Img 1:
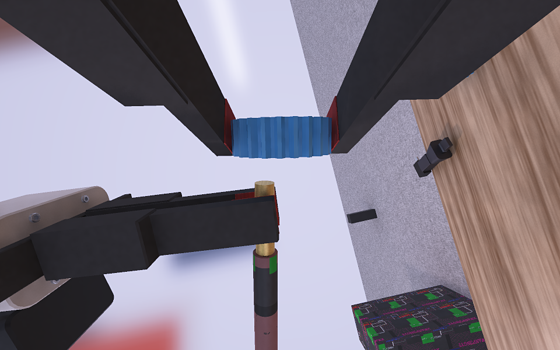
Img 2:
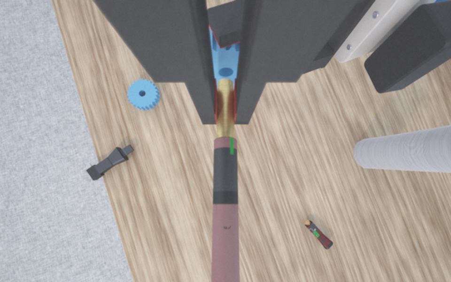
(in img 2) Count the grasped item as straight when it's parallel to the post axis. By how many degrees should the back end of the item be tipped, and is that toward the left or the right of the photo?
2°, toward the right.
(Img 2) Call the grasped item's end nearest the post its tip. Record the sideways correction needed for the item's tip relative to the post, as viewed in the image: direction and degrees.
Left, 2°
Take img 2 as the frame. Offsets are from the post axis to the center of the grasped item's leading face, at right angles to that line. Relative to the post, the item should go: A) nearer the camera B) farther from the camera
A
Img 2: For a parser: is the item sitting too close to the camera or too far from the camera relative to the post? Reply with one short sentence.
It is too far from the camera.
